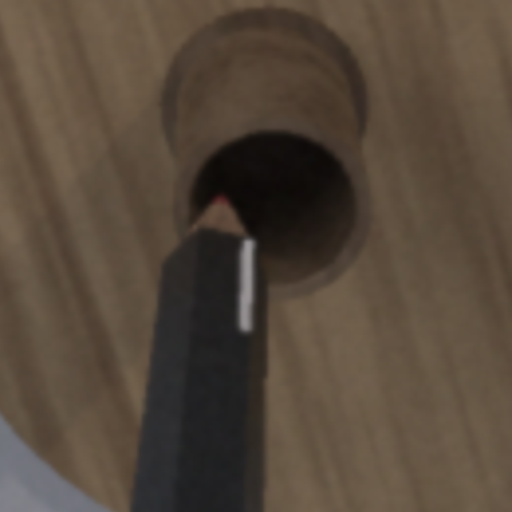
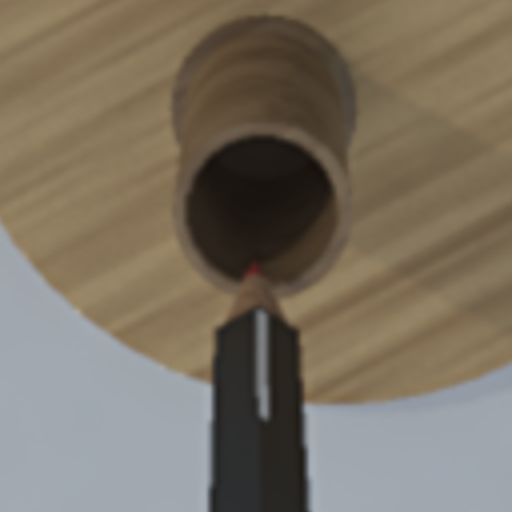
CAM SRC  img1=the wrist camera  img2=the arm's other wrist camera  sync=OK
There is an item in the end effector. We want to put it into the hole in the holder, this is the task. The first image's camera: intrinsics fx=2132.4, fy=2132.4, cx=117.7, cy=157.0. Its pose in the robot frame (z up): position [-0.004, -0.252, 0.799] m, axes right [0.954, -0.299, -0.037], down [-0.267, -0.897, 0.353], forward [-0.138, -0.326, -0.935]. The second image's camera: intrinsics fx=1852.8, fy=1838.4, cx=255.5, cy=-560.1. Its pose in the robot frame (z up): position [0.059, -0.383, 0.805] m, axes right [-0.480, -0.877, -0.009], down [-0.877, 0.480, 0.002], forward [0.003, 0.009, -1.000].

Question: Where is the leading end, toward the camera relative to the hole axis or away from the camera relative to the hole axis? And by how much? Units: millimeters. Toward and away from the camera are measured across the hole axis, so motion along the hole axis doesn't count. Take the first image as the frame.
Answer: toward, 2 mm

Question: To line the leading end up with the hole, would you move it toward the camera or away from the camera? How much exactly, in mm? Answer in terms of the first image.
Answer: away, 2 mm

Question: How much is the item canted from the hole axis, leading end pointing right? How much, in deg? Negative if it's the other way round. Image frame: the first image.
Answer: 2

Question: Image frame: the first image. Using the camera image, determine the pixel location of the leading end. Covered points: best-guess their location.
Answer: [221, 200]

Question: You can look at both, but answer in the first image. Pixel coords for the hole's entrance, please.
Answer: [272, 211]

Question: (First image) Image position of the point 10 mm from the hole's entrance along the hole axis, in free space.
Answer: [275, 247]

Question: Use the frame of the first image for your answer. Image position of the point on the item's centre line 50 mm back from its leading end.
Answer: [204, 424]

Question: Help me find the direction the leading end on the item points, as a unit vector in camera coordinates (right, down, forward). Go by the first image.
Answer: [0.07, -0.36, 0.93]

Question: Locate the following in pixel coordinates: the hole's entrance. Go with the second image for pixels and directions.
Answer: [262, 211]

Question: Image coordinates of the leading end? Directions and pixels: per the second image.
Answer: [255, 268]

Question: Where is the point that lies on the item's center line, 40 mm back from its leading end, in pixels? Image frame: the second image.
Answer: [257, 469]

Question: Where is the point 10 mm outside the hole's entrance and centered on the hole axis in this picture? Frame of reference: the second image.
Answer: [262, 248]

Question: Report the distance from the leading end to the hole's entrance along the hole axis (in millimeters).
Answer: 2 mm

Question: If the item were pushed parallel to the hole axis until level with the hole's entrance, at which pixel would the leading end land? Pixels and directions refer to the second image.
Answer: [255, 260]

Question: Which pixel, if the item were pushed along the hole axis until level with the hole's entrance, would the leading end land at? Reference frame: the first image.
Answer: [220, 193]
